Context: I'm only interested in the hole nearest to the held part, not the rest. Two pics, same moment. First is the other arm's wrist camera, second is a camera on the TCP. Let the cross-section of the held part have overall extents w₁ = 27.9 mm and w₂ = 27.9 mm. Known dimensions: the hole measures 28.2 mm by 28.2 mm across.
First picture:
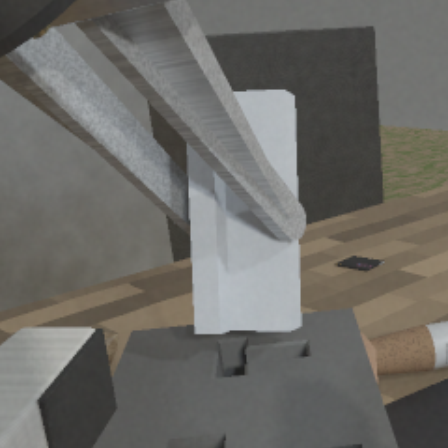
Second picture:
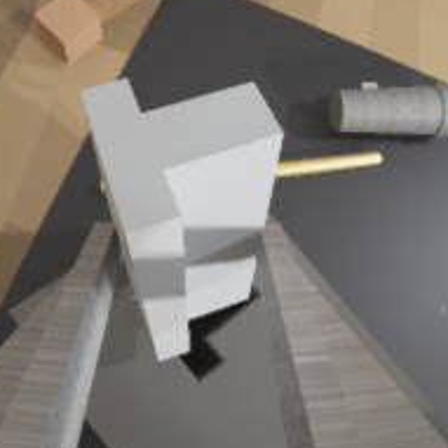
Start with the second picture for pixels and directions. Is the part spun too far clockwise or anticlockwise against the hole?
clockwise

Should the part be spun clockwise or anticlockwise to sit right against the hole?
anticlockwise

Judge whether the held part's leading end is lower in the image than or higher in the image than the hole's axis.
higher

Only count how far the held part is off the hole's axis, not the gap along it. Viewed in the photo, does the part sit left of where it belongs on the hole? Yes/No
Yes

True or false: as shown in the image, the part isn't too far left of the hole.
False

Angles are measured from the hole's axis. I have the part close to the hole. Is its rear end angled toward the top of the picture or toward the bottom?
Top
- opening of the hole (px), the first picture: (262, 352)
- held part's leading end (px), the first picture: (254, 328)
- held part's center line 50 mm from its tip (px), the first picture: (248, 170)
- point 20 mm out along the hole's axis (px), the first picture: (255, 293)
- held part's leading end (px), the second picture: (191, 297)
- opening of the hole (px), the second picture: (205, 309)
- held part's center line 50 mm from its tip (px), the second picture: (188, 204)
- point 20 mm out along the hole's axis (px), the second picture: (215, 303)
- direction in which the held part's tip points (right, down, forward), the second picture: [0.00, 0.66, 0.75]
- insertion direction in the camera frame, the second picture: [-0.10, 0.46, 0.88]
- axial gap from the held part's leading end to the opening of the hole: 0.0066 m
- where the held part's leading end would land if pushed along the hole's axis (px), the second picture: (189, 299)
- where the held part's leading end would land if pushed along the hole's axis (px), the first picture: (256, 347)

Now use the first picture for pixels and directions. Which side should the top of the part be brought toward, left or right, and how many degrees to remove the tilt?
Left, 5°

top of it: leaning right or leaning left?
right

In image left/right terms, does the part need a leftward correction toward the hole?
No

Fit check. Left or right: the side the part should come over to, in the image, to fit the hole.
Right
